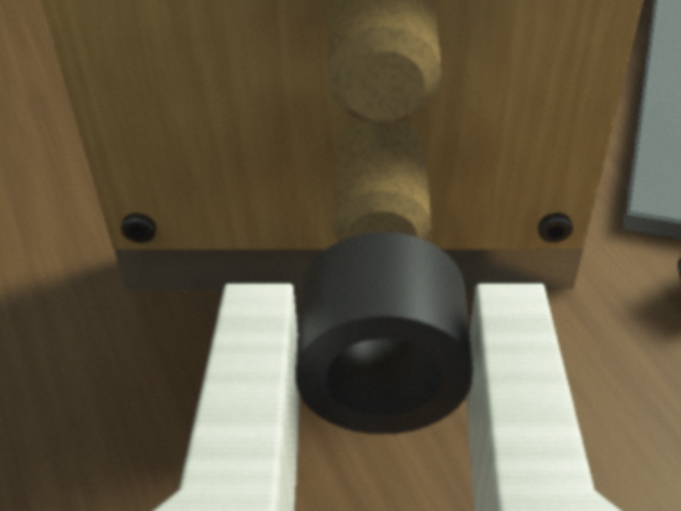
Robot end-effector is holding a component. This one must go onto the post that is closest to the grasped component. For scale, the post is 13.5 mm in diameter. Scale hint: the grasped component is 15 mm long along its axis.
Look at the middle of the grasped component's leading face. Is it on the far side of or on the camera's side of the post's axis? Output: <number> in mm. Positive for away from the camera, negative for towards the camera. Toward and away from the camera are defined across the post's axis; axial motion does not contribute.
1
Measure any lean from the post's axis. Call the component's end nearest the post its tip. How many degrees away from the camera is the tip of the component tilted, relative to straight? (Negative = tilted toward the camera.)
4°
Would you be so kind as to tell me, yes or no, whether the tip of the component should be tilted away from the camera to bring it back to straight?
No
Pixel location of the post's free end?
(382, 237)
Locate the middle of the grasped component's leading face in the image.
(382, 294)
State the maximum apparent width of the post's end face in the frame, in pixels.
70
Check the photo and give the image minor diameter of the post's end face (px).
51
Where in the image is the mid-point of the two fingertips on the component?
(383, 335)
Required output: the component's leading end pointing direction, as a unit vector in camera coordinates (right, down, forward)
[-0.01, -0.73, 0.68]
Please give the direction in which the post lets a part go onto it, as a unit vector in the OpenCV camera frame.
[0.00, -0.78, 0.63]
